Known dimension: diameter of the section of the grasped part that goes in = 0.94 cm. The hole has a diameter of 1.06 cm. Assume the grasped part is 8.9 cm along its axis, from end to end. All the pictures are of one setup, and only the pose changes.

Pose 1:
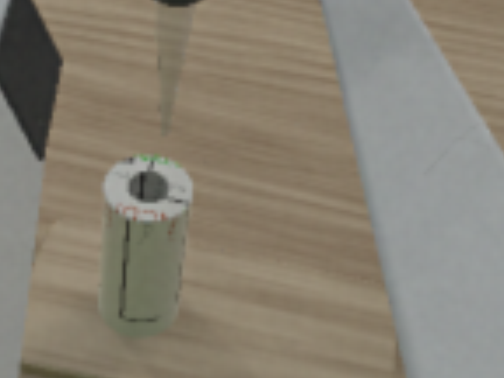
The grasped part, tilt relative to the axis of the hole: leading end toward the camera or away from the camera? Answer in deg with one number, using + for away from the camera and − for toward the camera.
0

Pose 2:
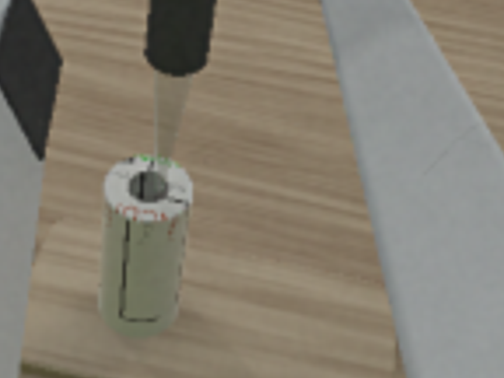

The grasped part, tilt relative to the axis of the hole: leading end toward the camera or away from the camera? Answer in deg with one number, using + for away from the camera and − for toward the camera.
0

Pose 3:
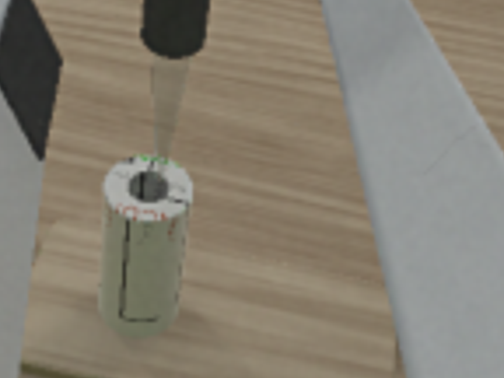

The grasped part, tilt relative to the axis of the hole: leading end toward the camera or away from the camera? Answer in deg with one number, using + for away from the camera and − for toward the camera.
0
